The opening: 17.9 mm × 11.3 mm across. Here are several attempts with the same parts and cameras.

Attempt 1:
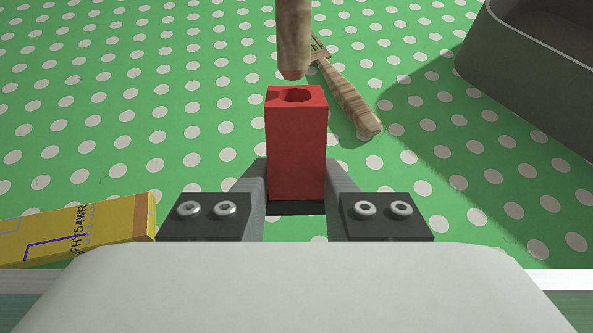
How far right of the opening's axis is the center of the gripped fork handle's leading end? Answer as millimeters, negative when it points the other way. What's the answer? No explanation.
0

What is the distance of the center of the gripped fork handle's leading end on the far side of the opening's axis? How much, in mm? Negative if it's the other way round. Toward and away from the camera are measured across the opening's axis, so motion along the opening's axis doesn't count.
2

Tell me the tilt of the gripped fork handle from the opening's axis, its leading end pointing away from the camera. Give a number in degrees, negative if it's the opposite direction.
0.0

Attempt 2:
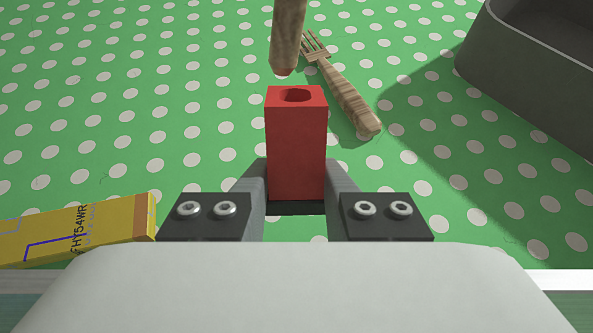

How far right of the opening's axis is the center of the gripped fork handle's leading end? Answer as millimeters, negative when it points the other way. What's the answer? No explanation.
-4

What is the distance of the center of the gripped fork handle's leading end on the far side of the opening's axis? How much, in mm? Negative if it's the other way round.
1

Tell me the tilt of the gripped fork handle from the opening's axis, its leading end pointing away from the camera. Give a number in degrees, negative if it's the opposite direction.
9.9

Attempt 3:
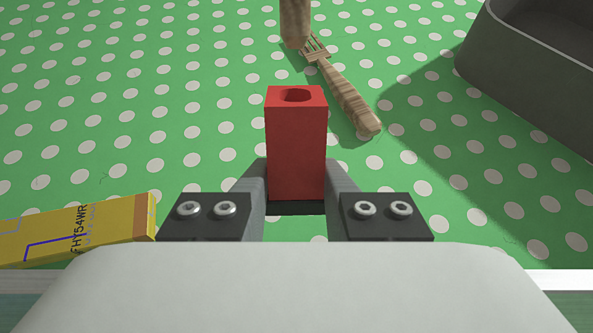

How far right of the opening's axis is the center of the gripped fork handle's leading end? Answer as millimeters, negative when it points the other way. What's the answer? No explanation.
0

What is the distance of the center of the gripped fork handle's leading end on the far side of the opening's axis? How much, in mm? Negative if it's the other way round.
0

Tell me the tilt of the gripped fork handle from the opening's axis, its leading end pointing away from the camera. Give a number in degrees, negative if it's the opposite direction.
0.0

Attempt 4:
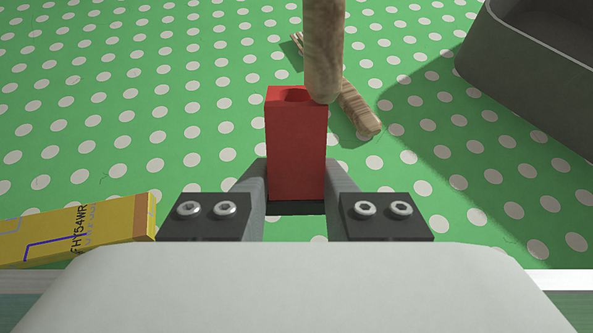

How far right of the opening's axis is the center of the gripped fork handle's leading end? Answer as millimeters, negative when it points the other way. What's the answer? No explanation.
9

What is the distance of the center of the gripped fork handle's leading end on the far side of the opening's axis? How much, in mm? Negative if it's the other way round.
-10

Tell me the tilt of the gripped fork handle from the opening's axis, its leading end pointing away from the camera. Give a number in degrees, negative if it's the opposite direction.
1.2

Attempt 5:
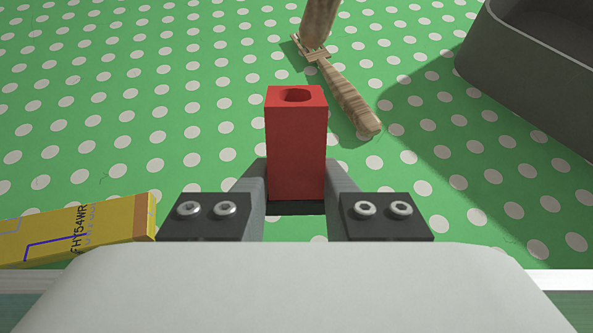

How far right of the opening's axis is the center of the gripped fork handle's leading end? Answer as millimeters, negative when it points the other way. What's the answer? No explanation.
5

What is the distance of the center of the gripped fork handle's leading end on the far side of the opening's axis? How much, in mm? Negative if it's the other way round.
1

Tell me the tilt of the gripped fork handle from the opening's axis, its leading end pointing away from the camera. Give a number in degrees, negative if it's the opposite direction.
-0.9

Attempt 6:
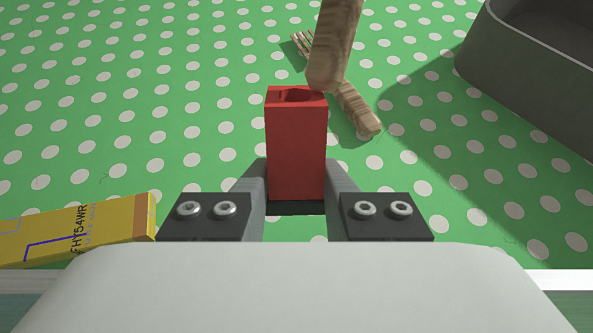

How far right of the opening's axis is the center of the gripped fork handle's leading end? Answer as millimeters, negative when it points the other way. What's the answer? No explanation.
9

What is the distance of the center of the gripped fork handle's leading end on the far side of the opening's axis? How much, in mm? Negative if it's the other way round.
1

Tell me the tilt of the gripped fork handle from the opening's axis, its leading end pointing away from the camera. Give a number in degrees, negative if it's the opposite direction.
-16.1

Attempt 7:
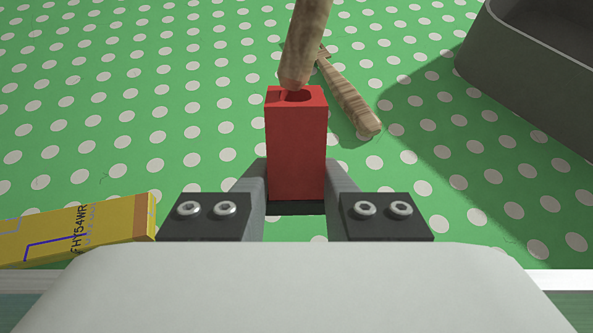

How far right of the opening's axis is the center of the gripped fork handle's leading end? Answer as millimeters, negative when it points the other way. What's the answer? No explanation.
-2

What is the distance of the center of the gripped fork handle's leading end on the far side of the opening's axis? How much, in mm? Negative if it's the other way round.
0

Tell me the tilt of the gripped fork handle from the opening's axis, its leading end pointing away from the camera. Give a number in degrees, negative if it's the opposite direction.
-6.1

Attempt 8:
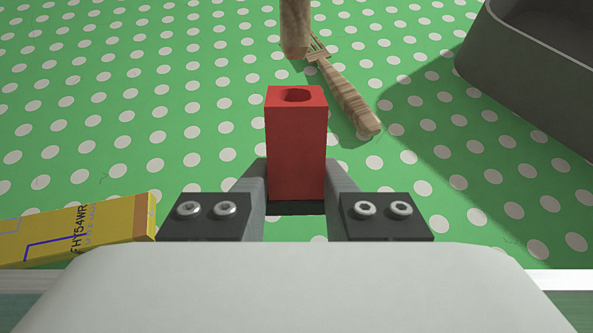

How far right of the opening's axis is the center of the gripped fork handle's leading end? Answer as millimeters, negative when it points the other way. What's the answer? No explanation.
0

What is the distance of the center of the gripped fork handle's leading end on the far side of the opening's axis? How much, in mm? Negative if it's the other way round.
5

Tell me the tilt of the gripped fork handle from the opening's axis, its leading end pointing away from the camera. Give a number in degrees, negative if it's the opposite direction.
-7.2
